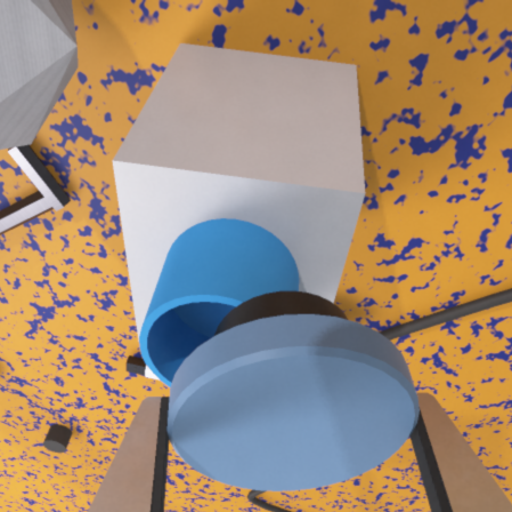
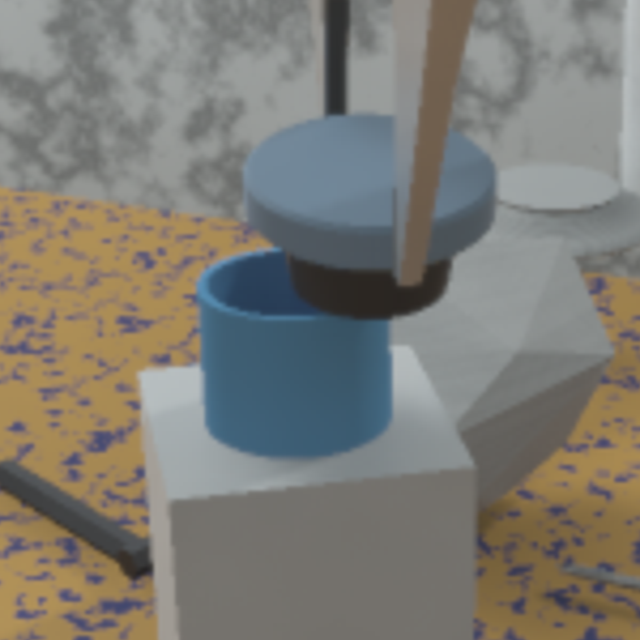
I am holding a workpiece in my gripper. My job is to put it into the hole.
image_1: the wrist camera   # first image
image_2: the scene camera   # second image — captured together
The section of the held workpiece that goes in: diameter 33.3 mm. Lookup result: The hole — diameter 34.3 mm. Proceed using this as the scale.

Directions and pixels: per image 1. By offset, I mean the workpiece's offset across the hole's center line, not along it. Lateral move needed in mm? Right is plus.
-14.7 mm
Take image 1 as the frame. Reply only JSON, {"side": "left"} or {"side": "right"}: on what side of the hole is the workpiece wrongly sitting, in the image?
{"side": "right"}
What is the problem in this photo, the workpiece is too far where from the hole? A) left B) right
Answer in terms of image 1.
B
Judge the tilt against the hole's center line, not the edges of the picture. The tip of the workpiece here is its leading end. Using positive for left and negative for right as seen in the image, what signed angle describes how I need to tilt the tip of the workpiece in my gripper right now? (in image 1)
-8°
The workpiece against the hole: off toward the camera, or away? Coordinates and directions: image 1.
toward the camera
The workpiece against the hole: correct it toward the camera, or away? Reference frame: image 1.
away
